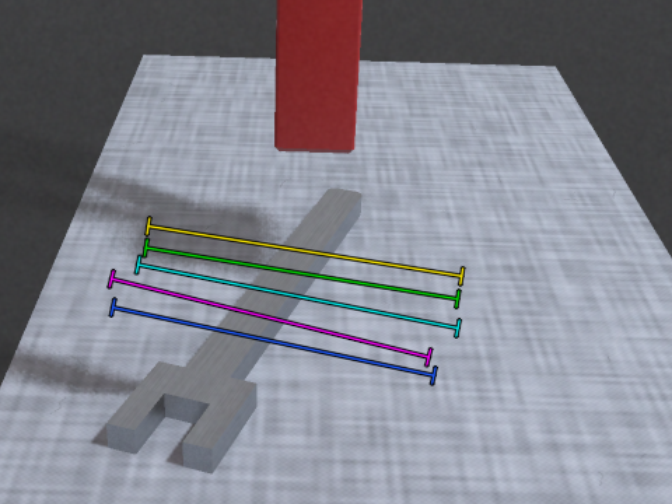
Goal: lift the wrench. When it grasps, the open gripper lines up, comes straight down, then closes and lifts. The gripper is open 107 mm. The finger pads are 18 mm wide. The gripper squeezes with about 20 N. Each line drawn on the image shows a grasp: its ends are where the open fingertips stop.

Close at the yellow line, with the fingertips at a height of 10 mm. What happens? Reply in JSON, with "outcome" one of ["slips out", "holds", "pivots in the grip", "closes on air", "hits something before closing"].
{"outcome": "closes on air"}
